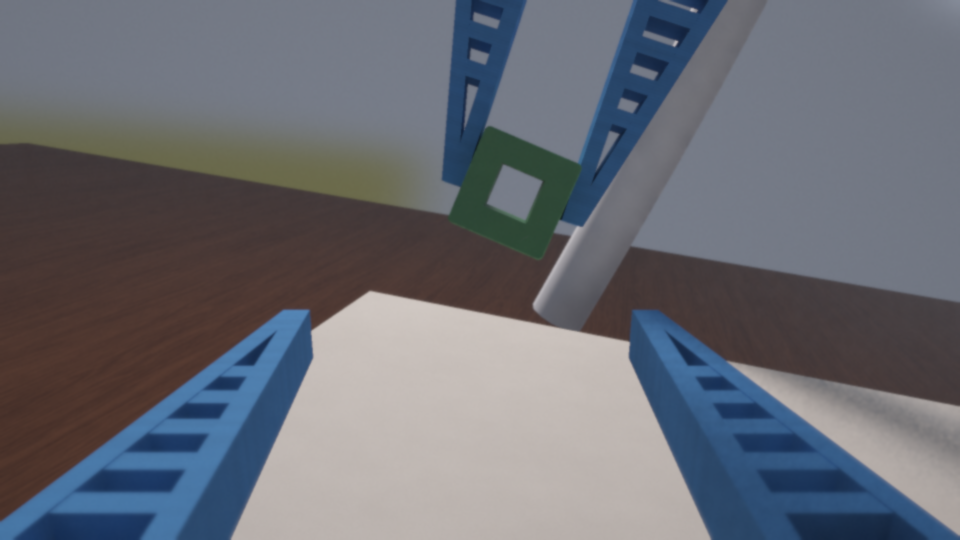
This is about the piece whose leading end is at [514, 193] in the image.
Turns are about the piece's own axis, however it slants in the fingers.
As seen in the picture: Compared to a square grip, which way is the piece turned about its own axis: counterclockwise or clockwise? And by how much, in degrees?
Clockwise, 5°
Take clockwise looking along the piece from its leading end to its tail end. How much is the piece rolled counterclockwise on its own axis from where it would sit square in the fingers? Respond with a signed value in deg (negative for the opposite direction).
-5
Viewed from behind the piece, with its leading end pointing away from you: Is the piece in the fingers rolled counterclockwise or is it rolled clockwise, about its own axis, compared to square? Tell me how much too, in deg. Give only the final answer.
Counterclockwise, 5°
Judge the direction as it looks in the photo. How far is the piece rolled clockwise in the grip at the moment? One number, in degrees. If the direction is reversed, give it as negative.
5
